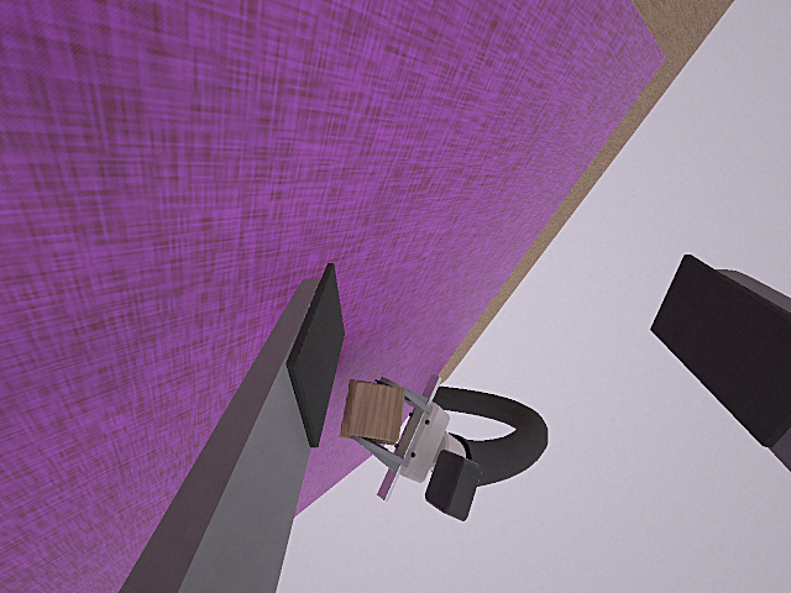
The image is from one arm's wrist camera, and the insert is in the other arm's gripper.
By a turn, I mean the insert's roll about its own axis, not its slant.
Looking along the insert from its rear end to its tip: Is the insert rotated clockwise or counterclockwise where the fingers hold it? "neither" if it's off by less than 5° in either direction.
clockwise
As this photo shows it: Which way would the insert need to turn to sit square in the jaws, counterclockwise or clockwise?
clockwise
